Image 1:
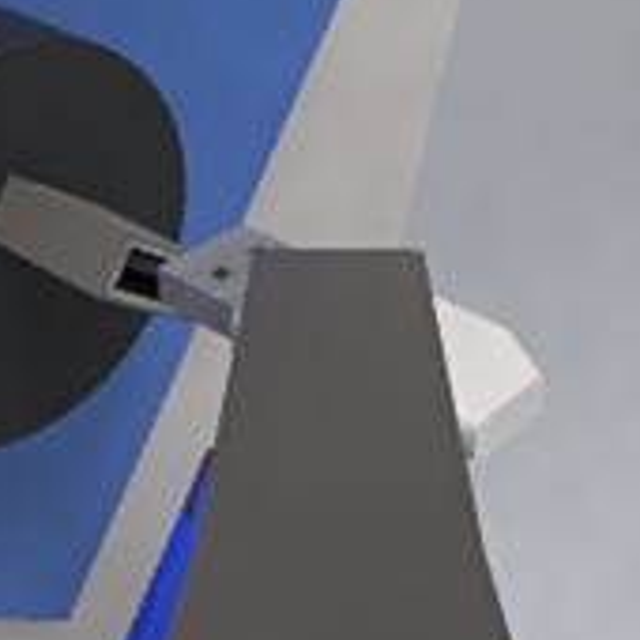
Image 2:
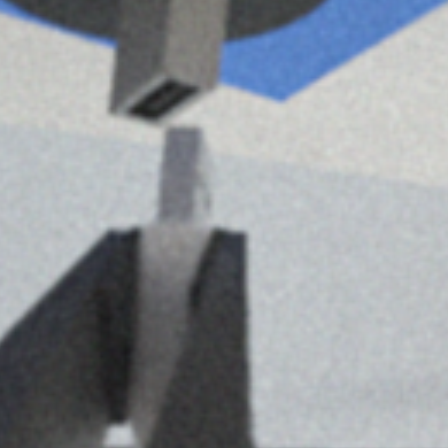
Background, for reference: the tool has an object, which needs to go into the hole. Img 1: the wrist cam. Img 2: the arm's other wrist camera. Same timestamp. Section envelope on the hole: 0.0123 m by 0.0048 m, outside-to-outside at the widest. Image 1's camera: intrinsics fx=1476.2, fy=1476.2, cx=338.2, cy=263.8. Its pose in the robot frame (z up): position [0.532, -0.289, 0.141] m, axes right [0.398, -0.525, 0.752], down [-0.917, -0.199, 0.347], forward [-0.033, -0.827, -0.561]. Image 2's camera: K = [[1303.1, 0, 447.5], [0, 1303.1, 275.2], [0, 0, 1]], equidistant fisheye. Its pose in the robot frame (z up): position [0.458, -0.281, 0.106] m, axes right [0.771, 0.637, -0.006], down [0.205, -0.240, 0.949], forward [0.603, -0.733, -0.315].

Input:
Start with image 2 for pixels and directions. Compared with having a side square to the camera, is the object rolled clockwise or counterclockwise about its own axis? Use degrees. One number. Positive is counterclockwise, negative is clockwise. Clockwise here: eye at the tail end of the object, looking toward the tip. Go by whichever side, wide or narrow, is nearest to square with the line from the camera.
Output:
10
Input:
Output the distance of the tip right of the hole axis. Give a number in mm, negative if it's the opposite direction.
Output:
4
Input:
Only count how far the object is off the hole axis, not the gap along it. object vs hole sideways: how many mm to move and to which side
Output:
4 mm, left
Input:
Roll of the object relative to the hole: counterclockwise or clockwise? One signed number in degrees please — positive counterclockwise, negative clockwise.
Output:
37
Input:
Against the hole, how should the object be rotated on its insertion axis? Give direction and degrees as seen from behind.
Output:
Clockwise 37°
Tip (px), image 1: (201, 261)
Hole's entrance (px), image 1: (158, 279)
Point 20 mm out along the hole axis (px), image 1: (297, 351)
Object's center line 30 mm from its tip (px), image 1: (428, 376)
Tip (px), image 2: (190, 147)
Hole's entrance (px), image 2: (161, 100)
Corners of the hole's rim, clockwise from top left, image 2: (120, 112), (168, 76), (204, 87), (154, 123)
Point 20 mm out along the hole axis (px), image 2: (146, 260)
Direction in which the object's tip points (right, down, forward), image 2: [0.01, -0.95, 0.32]
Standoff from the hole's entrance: 5 mm
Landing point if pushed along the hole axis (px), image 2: (194, 105)
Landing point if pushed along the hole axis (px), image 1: (165, 243)
